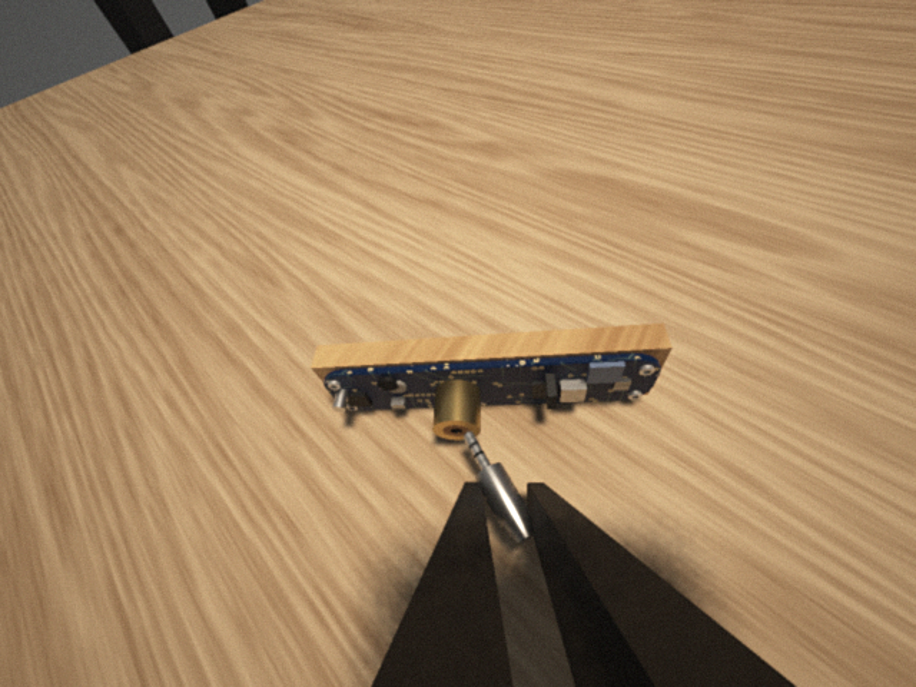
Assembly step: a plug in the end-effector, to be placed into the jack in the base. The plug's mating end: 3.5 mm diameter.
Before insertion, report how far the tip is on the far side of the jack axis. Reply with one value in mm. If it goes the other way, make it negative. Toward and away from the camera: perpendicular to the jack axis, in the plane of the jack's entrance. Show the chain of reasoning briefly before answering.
Tip at [467, 433], jack at [456, 430]
Gap along the axis ≈ 2.0 mm
Pushed straight in, it lands at [467, 427]
Its miss has a component of 3.3 px closer to the camera
Scale that way ≈ 1.2 px/mm
Offset = 3.3 / 1.2 = 2.8 mm
=> -2.8
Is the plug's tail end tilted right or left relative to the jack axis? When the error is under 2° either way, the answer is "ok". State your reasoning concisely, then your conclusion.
Tip at [467, 433]
30 mm back along its center line: [516, 521]
If it were straight, that would be at [465, 534]
The difference has a component of 50.9 px right
At about 3.55 px/mm, that's 50.9 / 3.55 = 14.3 mm
Its tail end leans asin(14.3 / 30) = 28° that way, so its tip points left
=> right
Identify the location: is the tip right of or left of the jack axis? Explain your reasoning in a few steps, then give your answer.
Tip at [467, 433], jack at [456, 430]
Gap along the axis ≈ 2.0 mm
Pushed straight in, it lands at [467, 427]
Its miss has a component of 10.9 px right
Scale that way ≈ 3.01 px/mm
Offset = 10.9 / 3.01 = 3.6 mm
=> right
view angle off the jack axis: 67°
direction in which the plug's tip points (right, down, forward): [-0.45, -0.69, 0.56]
